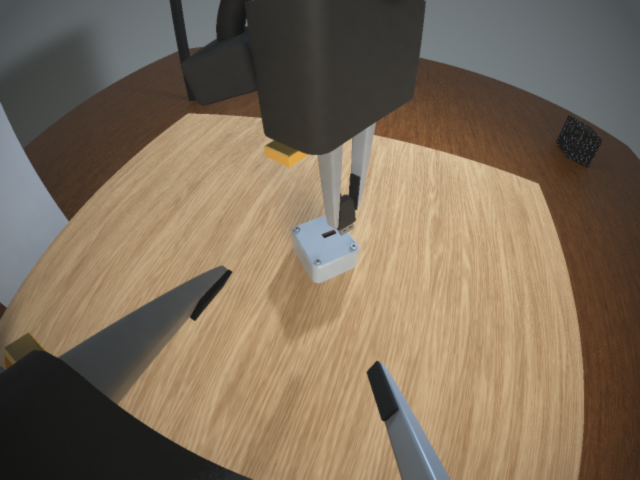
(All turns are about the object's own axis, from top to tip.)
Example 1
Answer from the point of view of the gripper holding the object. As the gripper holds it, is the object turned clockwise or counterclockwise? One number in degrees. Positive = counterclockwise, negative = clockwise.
-21
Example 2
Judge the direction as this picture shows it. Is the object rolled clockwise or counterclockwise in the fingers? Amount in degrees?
21° clockwise
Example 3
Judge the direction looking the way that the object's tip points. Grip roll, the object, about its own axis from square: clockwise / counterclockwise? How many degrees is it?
21° clockwise
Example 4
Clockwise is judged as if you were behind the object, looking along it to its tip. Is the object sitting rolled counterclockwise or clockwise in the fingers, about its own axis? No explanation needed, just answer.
Clockwise
